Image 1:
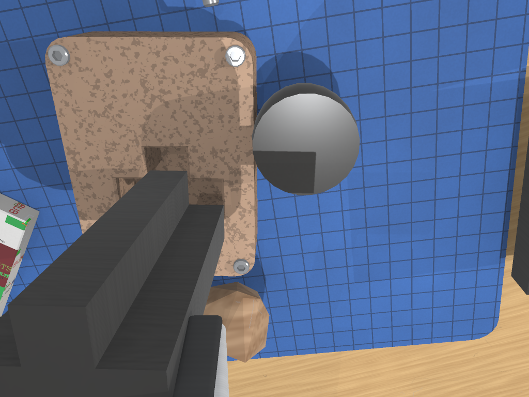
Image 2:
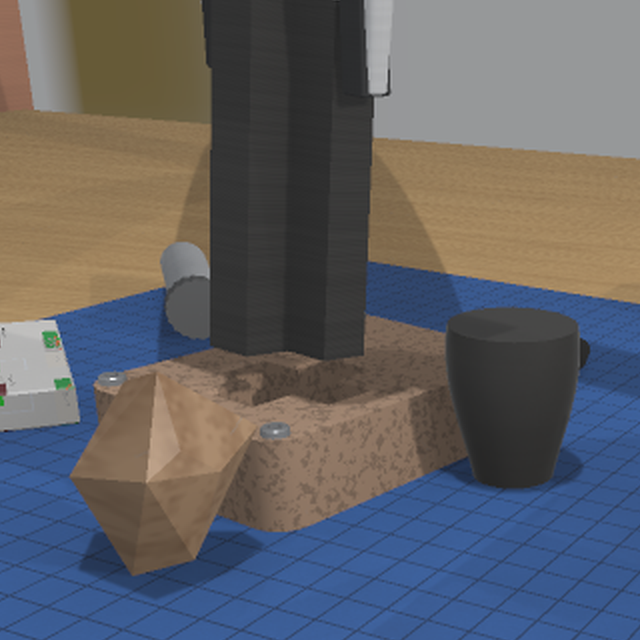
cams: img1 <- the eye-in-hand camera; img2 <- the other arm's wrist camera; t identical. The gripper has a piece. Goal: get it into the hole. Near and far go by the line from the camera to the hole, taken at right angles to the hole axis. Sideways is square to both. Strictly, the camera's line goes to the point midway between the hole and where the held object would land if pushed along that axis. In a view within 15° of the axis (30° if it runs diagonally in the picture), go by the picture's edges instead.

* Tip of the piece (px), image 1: (172, 220)
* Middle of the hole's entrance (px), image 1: (169, 198)
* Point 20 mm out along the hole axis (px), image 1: (155, 224)
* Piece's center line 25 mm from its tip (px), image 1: (152, 252)
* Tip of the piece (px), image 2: (290, 343)
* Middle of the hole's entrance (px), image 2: (295, 379)
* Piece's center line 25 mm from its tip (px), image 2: (292, 243)
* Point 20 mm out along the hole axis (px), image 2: (289, 303)
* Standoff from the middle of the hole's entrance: 10.9 mm
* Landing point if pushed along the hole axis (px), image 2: (293, 385)
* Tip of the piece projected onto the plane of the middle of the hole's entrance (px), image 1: (178, 206)

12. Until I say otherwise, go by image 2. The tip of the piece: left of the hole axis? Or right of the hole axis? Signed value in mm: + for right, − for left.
-0.6

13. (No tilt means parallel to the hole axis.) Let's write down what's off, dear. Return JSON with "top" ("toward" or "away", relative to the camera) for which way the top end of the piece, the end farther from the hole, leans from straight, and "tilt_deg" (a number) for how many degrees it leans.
{"top": "away", "tilt_deg": 4}

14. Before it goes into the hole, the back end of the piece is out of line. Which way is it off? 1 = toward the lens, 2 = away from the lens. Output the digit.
2

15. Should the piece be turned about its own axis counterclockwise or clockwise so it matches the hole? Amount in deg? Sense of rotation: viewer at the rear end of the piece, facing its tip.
0 degrees

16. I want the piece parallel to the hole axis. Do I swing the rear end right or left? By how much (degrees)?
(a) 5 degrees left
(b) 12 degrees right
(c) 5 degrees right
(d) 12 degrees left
a

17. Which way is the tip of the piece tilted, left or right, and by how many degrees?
Left, 5 degrees

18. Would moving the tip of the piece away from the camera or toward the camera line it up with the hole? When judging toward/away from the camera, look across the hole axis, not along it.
Away

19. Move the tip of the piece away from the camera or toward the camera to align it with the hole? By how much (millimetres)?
4.6 mm away

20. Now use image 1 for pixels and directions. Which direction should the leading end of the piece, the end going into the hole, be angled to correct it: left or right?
left
